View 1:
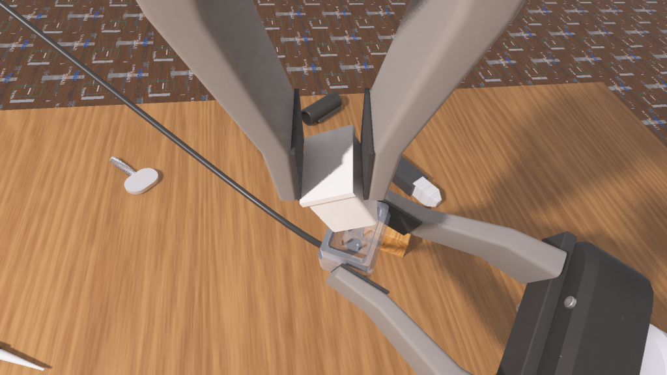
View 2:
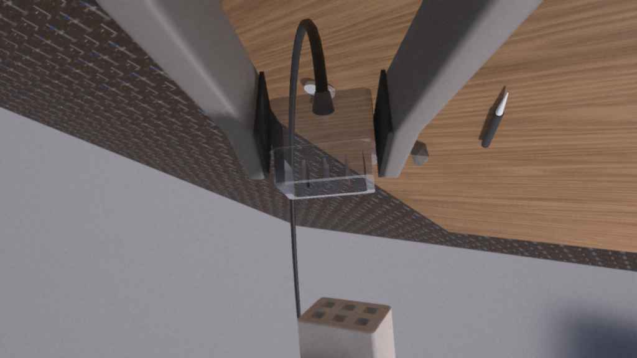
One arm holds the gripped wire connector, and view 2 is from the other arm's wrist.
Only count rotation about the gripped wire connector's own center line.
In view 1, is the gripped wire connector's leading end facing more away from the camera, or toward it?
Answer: Away
